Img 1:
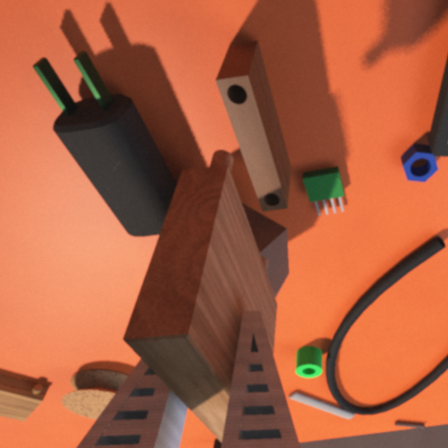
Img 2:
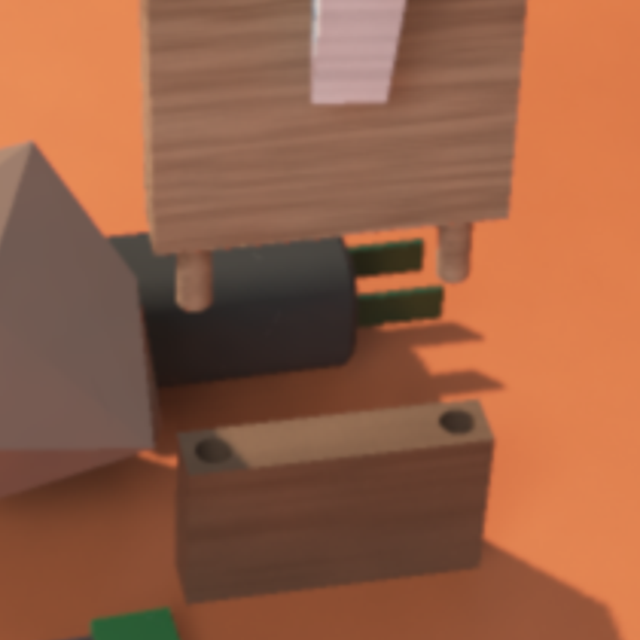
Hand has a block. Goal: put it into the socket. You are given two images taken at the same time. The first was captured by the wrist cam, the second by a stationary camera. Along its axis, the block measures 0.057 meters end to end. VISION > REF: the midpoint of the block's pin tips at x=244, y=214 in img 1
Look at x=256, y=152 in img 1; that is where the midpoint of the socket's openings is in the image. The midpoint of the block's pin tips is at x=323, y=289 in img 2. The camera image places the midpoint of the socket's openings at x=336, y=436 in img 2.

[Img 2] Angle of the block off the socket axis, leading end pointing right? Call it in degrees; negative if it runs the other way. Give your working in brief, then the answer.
Leading end at x=323, y=289
30 mm back along its center line: x=328, y=118
If it were straight, that would be at x=334, y=117
The difference has a component of 5.9 px left
At about 7.42 px/mm, that's 5.9 / 7.42 = 0.8 mm
Its back end leans asin(0.8 / 30) = 2° that way, so its leading end points right
So: 2
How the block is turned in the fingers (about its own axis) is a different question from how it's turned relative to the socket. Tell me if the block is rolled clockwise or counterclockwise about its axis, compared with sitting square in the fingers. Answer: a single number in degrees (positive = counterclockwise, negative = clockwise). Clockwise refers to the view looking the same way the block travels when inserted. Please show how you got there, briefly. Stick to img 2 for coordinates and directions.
Across its leading end, its midline runs from x=178, y=304 to x=468, y=274
Square in the fingers, that would run from x=176, y=295 to x=471, y=283
So it's rolled about 6° counterclockwise
So: 6
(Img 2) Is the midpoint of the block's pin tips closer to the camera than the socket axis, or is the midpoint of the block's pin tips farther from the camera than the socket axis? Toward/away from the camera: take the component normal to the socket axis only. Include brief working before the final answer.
Img 2: leading end at x=323, y=289, socket at x=336, y=436
Img 1: leading end at x=244, y=214, socket at x=256, y=152
Let g be the gap along the axis, d the offset away from img 2's camera, and s the offset to the right in img 2
s ≈ -3.2 mm
In img 2 it looks 20.8 mm out along the axis: 0.74 g + 0.67 d = 20.8
In img 1 it looks -0.1 mm across the axis (right is positive): -0.98 d - 0.18 s = -0.1
Solving: g = 27.5 mm, d = 0.7 mm
So: farther
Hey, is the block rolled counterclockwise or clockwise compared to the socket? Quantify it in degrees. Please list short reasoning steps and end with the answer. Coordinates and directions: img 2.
Across its leading end, its midline runs from x=178, y=304 to x=468, y=274
Matched to the socket, that would run from x=179, y=308 to x=467, y=270
So it's rolled about 3° clockwise
So: clockwise, 3°
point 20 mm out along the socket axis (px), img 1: x=249, y=190
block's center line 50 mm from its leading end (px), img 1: x=216, y=375
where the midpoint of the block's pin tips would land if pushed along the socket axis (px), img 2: x=314, y=431
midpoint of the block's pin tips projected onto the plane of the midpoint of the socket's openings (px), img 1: x=254, y=161
